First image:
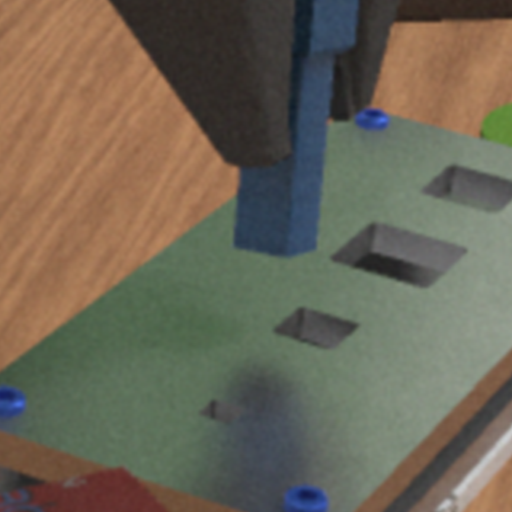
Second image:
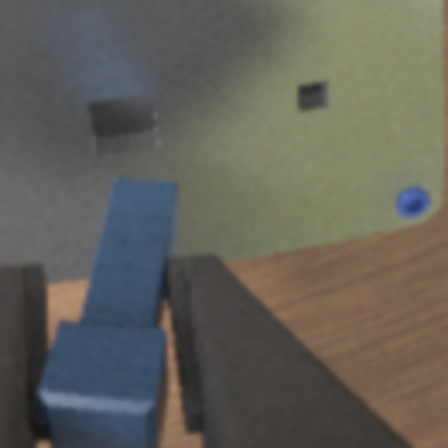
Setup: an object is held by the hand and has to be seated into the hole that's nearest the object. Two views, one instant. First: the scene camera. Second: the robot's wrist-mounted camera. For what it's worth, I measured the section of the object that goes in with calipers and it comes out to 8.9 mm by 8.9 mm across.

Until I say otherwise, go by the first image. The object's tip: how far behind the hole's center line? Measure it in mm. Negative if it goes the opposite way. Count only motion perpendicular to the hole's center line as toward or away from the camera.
1
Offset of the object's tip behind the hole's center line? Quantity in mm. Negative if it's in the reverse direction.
1
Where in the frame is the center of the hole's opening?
(316, 328)
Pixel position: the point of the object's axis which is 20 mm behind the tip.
(287, 107)
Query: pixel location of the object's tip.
(274, 248)
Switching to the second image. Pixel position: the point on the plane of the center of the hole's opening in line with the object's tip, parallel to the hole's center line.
(140, 160)
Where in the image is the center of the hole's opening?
(123, 125)
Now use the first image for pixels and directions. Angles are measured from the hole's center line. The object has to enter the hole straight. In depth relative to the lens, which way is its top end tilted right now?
Away from the lens
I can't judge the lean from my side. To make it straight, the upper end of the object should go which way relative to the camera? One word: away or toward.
toward
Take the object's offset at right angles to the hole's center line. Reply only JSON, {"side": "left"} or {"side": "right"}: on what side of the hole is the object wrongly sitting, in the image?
{"side": "left"}
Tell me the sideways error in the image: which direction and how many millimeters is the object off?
Left, 7 mm
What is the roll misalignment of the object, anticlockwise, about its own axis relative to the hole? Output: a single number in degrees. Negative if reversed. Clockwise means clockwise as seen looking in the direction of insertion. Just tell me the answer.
-5
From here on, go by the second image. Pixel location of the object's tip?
(146, 202)
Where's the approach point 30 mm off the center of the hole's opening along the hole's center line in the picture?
(137, 247)
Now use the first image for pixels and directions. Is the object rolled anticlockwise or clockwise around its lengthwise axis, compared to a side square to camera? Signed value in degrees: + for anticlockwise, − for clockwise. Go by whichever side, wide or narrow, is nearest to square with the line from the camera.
-29
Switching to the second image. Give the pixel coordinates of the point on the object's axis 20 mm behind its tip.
(126, 303)
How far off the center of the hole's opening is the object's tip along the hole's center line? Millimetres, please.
11 mm
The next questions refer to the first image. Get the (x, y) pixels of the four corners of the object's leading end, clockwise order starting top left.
(230, 247), (263, 238), (318, 249), (286, 258)
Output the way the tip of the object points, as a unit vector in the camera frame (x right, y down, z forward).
[-0.09, 0.98, 0.18]
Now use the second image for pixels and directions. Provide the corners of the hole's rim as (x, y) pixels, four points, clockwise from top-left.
(86, 102), (152, 94), (159, 147), (95, 155)
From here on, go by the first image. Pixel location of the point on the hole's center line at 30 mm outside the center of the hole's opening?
(335, 133)
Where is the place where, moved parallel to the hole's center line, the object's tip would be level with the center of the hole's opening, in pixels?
(268, 320)
